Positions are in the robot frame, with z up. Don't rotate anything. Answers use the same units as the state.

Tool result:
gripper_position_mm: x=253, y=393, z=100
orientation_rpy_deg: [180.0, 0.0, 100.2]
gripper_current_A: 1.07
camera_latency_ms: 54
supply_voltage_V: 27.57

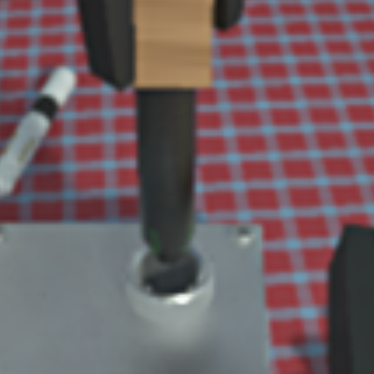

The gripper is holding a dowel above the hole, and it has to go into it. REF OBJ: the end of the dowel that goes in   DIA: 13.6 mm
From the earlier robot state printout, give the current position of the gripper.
x=253, y=393, z=100
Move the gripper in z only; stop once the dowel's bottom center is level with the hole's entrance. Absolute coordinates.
x=253, y=393, z=96
